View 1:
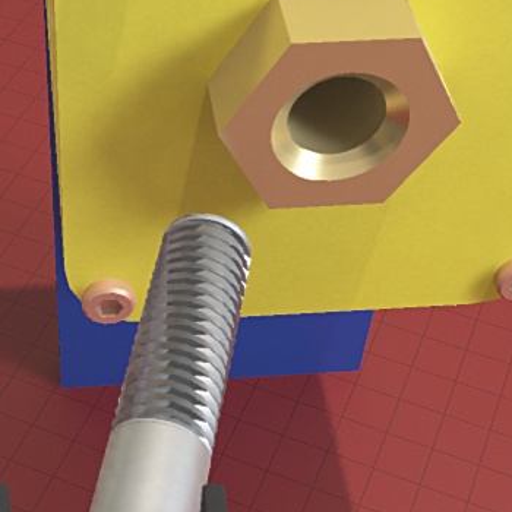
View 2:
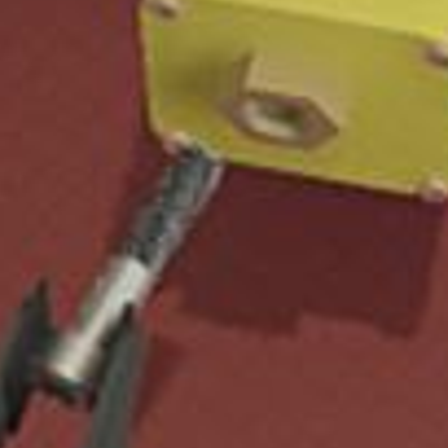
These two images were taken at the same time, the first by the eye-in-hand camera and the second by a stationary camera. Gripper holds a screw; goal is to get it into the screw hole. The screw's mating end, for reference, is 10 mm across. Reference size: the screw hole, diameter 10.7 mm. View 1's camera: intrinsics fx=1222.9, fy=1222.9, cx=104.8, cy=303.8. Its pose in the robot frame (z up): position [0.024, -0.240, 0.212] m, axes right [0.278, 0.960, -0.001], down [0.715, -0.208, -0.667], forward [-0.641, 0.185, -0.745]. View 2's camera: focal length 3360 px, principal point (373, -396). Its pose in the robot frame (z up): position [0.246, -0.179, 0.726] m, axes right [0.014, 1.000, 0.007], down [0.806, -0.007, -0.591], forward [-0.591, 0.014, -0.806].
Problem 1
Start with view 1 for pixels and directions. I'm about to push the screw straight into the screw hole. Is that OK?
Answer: Not yet. Tilt the screw's rear end 16° right and 5° away from the camera, pivoting on its tip. Move the screw 17 mm right and 6 mm towards the camera. Then push it straight in.

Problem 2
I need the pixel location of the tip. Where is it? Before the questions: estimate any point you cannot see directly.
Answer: (207, 244)

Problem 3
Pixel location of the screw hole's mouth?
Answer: (340, 128)

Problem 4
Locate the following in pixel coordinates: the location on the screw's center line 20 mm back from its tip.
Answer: (174, 386)

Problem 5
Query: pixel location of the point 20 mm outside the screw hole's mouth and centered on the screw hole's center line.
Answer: (382, 265)

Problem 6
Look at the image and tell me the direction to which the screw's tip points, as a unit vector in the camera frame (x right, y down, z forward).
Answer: [0.21, -0.72, 0.66]

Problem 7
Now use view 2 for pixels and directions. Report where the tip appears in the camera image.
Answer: (203, 157)

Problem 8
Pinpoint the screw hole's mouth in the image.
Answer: (278, 119)

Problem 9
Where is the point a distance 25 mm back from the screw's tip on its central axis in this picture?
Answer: (140, 258)

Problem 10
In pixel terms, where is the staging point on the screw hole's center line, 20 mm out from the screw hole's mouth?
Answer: (257, 210)

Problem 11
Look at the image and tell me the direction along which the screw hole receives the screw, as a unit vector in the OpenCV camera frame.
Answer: [0.19, -0.79, 0.58]

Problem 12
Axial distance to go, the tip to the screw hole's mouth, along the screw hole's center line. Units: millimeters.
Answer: 6 mm

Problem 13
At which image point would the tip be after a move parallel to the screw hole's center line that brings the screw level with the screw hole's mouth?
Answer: (210, 131)

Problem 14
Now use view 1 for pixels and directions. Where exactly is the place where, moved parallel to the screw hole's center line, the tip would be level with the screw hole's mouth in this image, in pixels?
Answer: (200, 206)
